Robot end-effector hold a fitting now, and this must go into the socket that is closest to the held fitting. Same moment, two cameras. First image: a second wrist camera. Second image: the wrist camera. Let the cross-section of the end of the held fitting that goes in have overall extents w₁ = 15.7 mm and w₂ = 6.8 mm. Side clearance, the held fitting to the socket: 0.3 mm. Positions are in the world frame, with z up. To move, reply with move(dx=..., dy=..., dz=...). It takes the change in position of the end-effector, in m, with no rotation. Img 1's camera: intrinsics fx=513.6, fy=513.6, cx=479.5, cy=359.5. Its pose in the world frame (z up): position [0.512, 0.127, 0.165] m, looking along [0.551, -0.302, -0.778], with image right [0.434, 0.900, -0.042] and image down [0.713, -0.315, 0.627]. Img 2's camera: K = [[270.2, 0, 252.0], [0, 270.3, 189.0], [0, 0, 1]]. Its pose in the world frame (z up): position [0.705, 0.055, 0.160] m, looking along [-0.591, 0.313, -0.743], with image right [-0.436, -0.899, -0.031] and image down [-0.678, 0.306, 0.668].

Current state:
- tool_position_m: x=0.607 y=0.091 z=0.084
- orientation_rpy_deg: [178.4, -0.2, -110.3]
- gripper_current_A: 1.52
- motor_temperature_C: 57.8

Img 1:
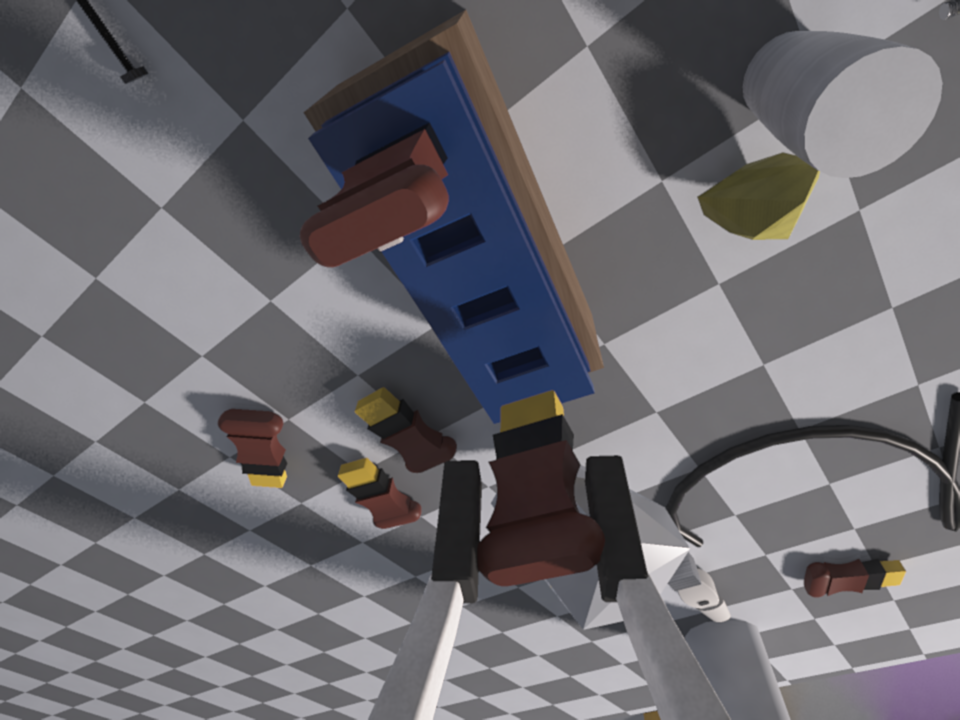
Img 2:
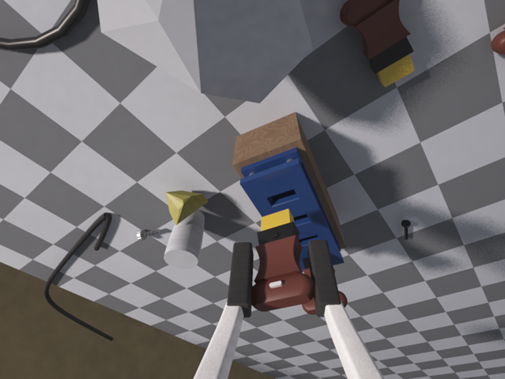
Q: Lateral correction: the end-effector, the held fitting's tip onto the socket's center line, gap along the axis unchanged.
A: move(dx=-0.003, dy=-0.003, dz=0.000)
